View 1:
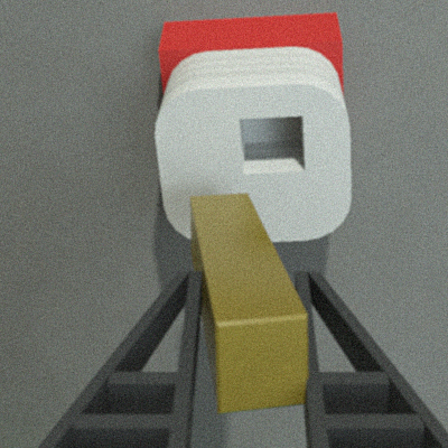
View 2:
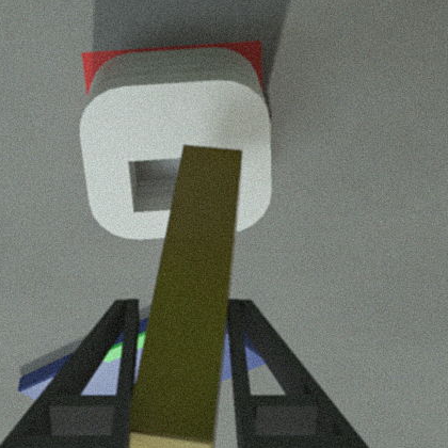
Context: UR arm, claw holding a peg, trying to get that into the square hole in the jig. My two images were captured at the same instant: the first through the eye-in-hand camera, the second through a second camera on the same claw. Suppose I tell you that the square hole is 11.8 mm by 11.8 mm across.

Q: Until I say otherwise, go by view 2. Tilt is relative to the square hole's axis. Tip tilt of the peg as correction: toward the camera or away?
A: As correction, the tip should be tilted 17° away from the camera.
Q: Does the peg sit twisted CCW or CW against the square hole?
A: It sits twisted 4° CW.
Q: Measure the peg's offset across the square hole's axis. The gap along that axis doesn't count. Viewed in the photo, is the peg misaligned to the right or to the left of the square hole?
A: Right
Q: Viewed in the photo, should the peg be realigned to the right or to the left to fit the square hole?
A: Left
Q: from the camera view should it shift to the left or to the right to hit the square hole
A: to the left
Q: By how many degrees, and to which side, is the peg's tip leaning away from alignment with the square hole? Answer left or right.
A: 10 degrees, right
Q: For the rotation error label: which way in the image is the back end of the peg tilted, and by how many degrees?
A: Left, 10°
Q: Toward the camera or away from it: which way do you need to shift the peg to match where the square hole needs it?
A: Away
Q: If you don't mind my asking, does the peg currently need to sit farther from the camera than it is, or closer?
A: farther
